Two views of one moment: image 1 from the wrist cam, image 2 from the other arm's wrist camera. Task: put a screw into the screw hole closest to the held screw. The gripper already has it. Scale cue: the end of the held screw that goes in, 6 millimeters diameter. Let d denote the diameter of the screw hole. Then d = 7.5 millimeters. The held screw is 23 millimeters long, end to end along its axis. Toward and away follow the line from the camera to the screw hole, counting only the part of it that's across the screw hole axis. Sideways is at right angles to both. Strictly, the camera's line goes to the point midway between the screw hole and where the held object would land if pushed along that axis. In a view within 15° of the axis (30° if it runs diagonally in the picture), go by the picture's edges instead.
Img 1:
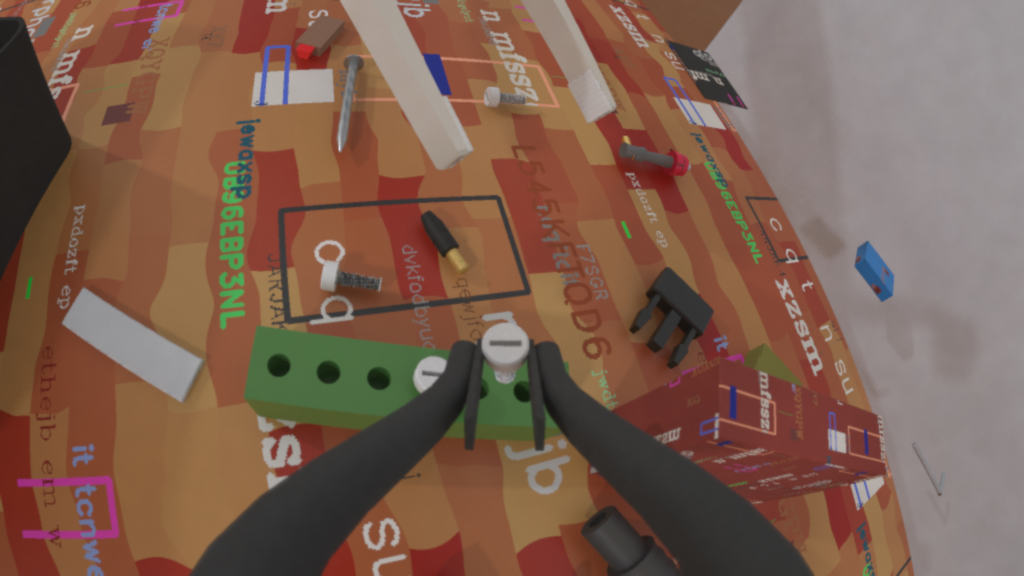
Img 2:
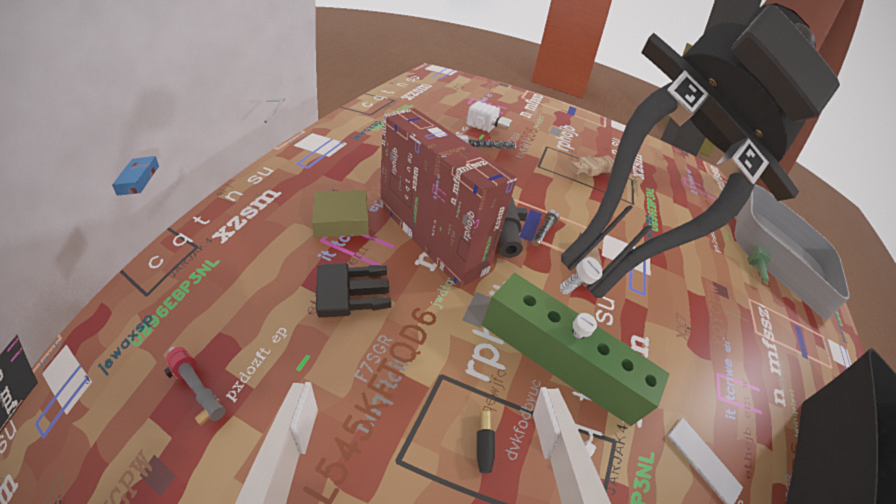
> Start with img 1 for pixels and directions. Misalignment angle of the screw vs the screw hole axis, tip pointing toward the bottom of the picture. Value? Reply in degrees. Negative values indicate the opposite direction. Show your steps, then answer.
Tip at (505, 374)
20 mm back along its center line: (505, 347)
If it were straight, that would be at (530, 350)
The difference has a component of 1.3 px toward the top of the picture
At about 3.8 px/mm, that's 1.3 / 3.8 = 0.3 mm
Its tail end leans asin(0.3 / 20) = 1° that way, so its tip points toward the bottom of the picture
So: 1

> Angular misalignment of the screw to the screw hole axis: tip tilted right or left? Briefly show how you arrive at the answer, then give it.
Tip at (505, 374)
20 mm back along its center line: (505, 347)
If it were straight, that would be at (530, 350)
The difference has a component of 23.9 px left
At about 3.87 px/mm, that's 23.9 / 3.87 = 6.2 mm
Its tail end leans asin(6.2 / 20) = 18° that way, so its tip points right
So: Right

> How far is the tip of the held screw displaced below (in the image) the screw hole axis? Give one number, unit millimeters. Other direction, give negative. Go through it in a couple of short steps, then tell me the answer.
Tip at (505, 374), screw hole at (477, 388)
Gap along the axis ≈ 19.9 mm
Pushed straight in, it lands at (485, 391)
Its miss has a component of 2.9 px toward the bottom of the picture
Scale that way ≈ 2.98 px/mm
Offset = 2.9 / 2.98 = 1.0 mm
So: 1.0
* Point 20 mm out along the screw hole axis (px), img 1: (496, 369)
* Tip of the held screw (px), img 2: (564, 289)
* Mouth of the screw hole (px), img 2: (554, 316)
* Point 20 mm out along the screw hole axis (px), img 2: (568, 293)
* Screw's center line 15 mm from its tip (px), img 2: (583, 275)
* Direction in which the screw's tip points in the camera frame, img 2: [-0.35, 0.49, 0.80]
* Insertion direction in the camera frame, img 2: [-0.13, 0.70, 0.71]
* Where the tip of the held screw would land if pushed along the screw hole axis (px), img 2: (550, 312)

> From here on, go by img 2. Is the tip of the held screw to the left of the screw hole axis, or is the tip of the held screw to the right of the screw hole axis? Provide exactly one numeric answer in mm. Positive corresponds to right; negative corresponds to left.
-2.6

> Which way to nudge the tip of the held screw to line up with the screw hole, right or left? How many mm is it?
2.6 mm right

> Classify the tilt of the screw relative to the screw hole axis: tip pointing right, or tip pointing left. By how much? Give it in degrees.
18° left

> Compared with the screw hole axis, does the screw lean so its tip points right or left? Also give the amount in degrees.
18° left
